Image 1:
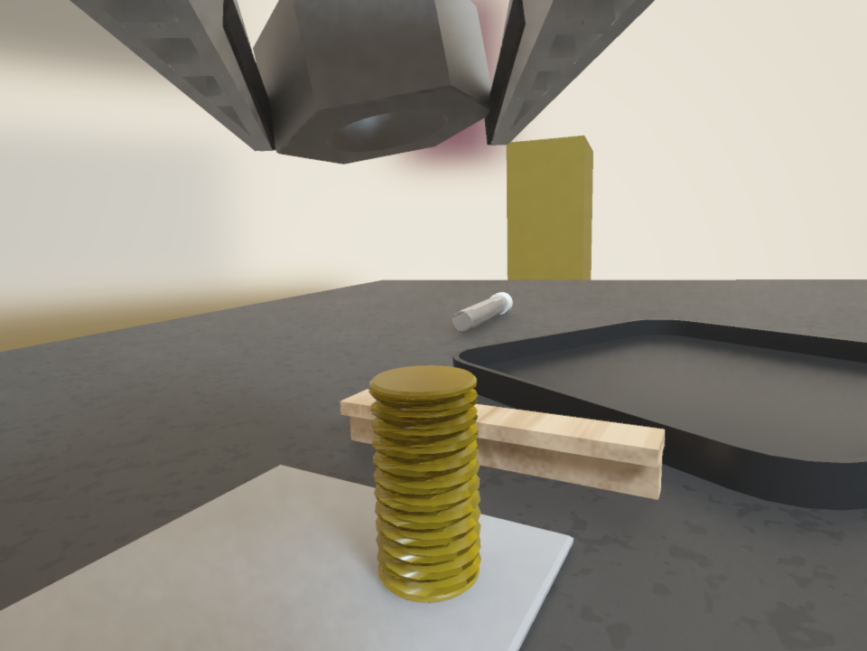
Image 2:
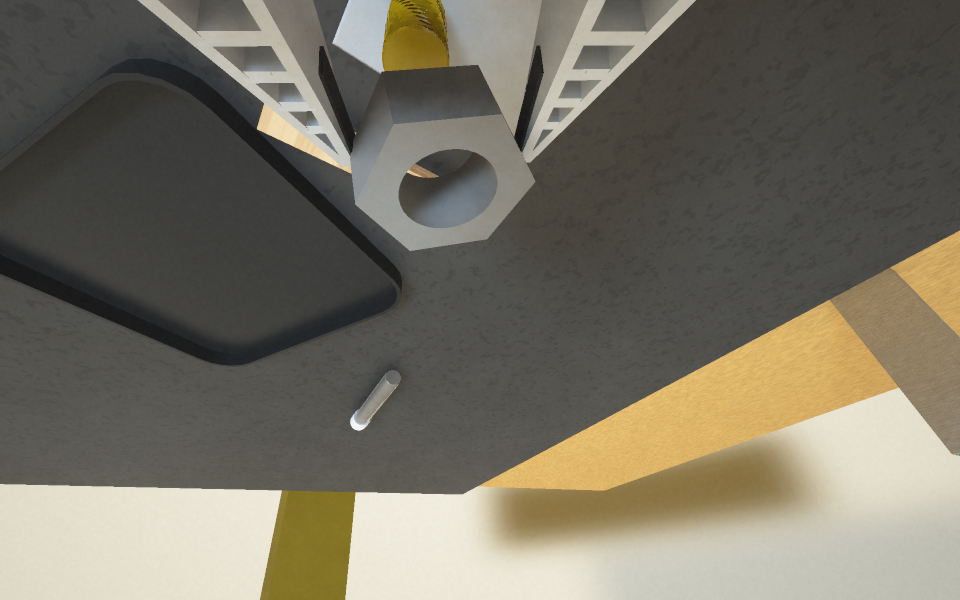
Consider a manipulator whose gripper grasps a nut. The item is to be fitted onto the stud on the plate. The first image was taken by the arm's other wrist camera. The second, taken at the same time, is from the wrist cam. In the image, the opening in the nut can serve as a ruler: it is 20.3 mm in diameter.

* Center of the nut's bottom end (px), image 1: [387, 132]
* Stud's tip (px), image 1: [423, 377]
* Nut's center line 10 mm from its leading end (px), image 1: [374, 71]
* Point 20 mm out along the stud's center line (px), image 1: [419, 265]
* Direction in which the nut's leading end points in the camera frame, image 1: [0.20, 0.98, 0.09]
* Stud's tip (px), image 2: [415, 64]
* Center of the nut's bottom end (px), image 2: [433, 141]
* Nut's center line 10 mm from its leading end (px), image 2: [442, 170]
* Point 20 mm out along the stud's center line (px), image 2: [414, 97]
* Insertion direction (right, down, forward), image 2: [-0.08, -0.79, 0.61]
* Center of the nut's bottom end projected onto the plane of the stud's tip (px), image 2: [431, 61]
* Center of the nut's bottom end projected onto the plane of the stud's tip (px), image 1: [398, 379]
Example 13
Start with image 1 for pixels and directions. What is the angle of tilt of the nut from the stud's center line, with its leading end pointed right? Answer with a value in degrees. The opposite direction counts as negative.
9.7
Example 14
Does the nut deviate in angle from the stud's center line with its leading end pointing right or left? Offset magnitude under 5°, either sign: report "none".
Right
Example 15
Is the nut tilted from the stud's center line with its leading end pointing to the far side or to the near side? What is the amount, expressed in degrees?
4.4° to the near side
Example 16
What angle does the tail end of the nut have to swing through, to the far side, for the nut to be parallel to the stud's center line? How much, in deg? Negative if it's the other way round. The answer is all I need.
-4.4
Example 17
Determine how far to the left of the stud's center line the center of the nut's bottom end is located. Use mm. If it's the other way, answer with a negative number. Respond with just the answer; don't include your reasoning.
4
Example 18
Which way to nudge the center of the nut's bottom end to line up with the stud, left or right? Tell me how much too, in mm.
4 mm right
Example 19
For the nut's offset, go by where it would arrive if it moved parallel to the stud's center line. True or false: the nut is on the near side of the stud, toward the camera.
True
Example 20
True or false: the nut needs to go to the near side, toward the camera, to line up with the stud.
False
